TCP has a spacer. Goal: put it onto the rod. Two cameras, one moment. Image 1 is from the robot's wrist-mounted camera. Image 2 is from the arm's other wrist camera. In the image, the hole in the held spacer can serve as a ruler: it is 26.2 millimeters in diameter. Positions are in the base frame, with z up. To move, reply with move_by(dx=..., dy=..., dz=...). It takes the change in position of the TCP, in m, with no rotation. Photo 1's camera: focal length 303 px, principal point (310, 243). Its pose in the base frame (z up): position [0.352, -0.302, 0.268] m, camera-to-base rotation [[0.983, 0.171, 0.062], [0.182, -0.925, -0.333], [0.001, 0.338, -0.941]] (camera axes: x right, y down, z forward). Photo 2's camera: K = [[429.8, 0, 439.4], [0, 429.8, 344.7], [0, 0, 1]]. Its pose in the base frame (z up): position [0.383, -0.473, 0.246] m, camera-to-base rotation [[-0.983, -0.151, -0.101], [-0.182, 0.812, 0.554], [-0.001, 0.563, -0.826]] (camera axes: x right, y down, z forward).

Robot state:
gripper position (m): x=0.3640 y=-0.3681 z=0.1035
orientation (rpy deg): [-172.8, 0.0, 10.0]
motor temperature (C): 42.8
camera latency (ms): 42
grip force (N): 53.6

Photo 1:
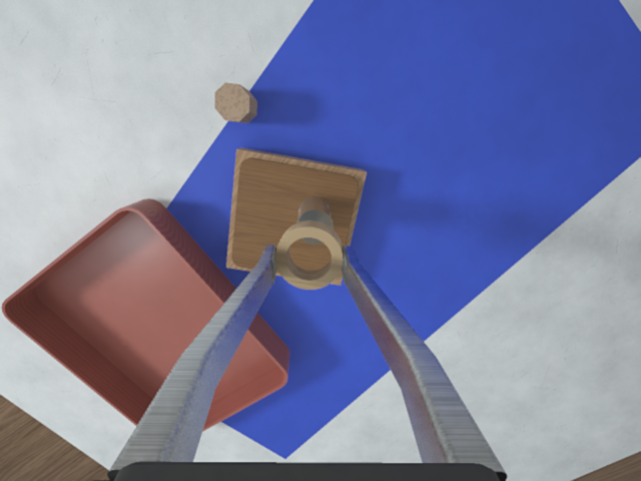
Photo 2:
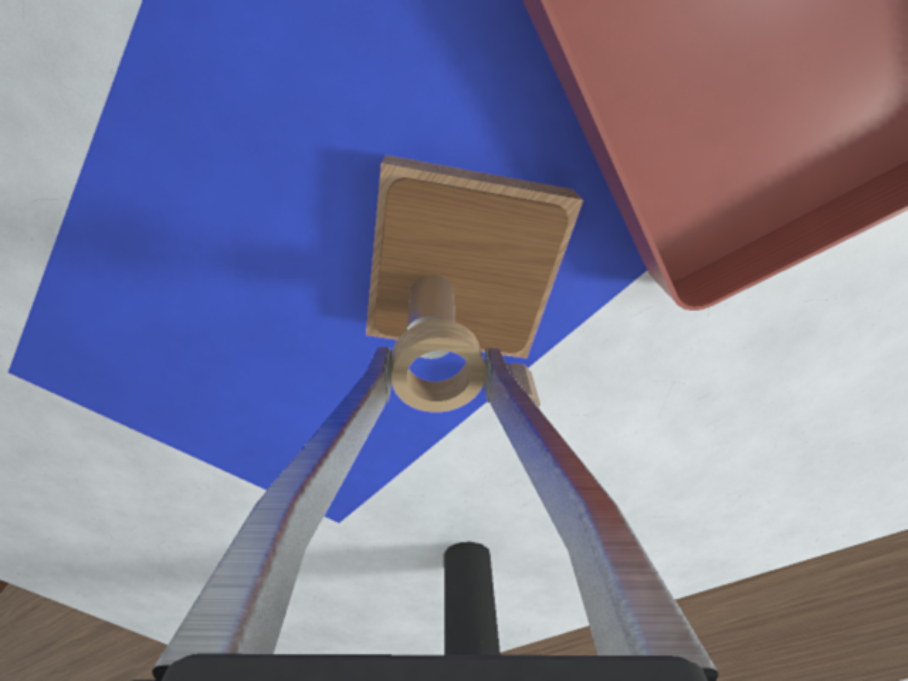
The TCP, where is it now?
x=0.3640 y=-0.3681 z=0.1035

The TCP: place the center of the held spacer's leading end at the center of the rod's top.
move_by(dx=0.0017, dy=0.0075, dz=-0.0260)

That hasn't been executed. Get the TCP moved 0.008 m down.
move_by(dx=0.0000, dy=0.0000, dz=-0.0080)

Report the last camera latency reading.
42 ms
